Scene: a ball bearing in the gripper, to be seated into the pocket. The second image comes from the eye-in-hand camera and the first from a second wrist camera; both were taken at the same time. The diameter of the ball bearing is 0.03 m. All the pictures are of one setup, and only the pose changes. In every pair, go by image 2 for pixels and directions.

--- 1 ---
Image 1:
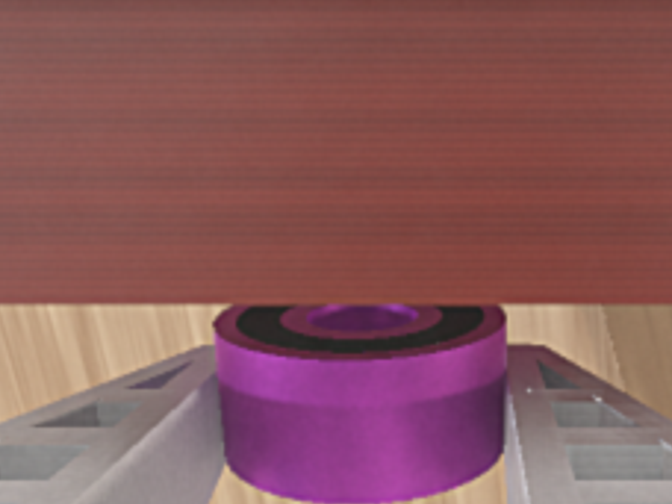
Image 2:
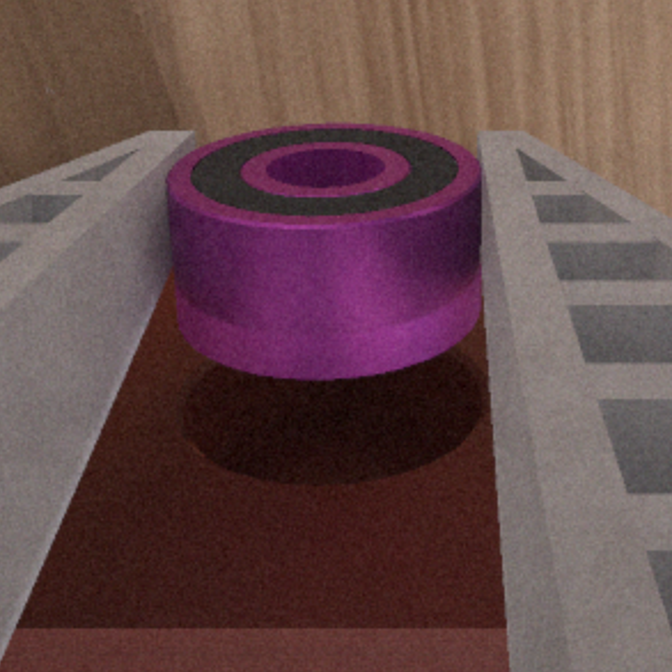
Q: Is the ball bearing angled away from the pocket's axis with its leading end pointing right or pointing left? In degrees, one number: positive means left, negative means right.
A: 0.0
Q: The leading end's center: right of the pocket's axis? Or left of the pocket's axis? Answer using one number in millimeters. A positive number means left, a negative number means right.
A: 0.0
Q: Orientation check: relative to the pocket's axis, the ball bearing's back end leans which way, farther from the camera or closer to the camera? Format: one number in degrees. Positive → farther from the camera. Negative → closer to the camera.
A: 0.0
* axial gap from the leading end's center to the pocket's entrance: 10.2 mm

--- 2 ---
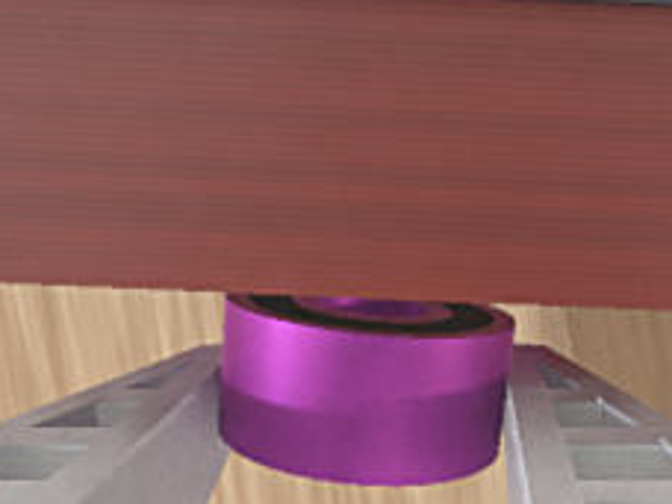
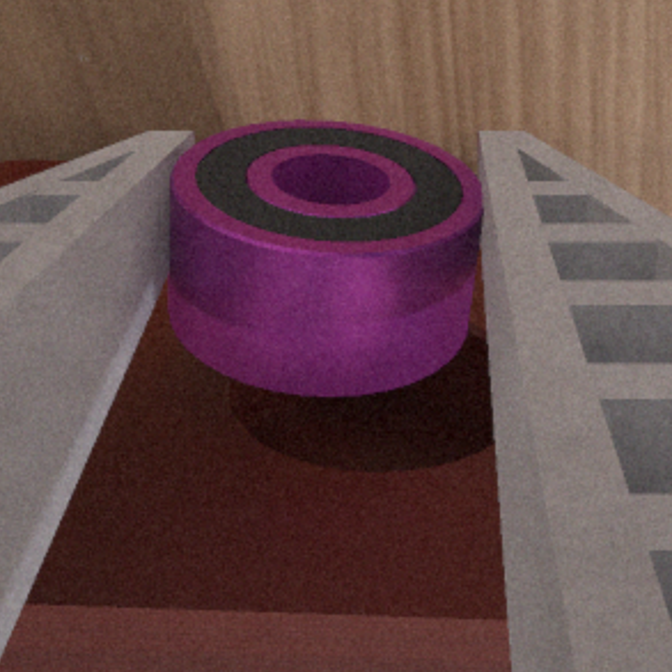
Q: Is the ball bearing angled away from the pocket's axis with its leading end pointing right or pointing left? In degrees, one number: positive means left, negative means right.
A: 3.8
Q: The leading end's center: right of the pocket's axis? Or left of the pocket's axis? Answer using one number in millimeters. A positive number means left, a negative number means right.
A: 5.9
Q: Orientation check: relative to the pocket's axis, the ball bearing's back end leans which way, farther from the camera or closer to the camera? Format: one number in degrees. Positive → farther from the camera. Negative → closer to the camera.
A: -3.4
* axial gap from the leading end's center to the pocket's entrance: 8.3 mm

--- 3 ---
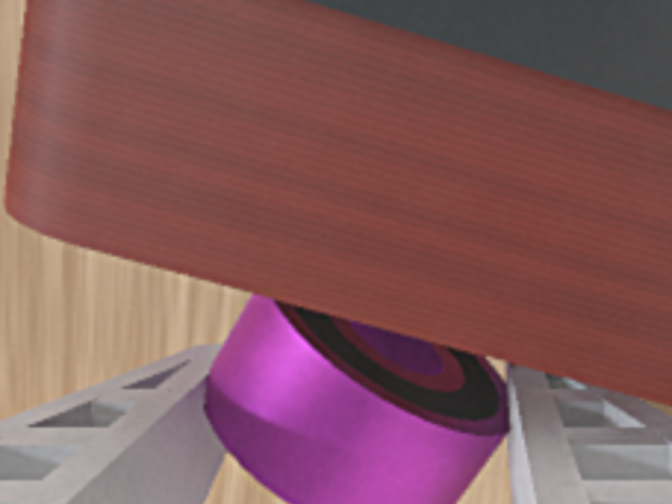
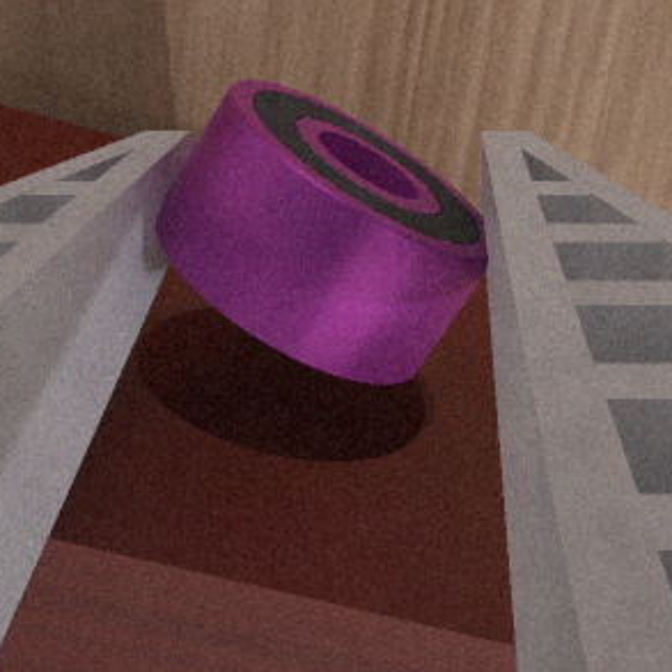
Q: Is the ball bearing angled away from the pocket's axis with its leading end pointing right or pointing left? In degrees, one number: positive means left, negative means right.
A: 16.7
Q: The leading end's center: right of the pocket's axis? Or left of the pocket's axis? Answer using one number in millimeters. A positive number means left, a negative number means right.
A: 1.7
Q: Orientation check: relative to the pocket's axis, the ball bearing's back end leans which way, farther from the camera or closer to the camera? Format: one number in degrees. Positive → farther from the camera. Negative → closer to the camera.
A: 2.0
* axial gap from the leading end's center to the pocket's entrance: 11.2 mm

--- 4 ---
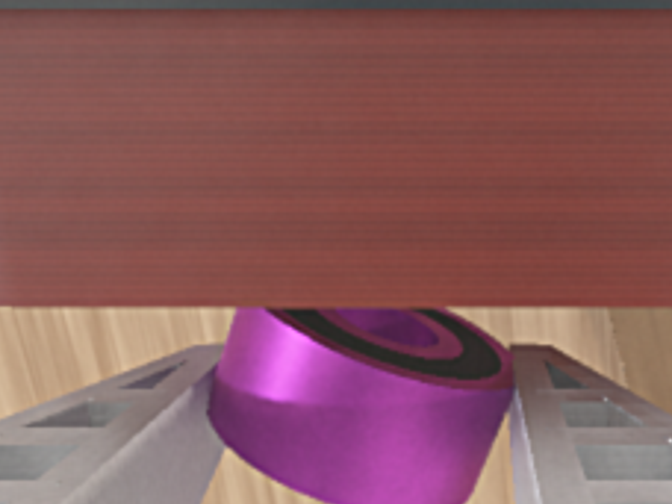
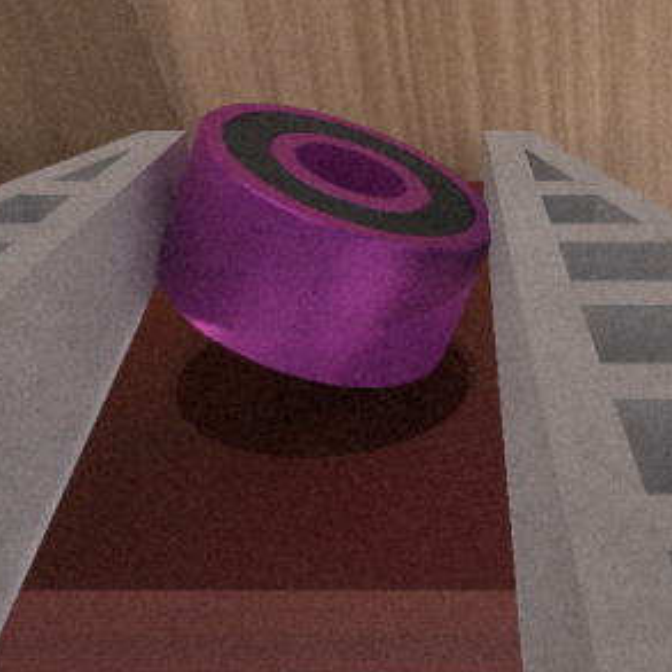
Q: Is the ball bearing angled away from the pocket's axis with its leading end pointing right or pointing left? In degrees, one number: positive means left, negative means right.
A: 20.6
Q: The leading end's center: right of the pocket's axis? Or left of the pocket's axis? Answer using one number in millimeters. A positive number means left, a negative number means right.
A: 1.7
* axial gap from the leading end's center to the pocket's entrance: 9.9 mm
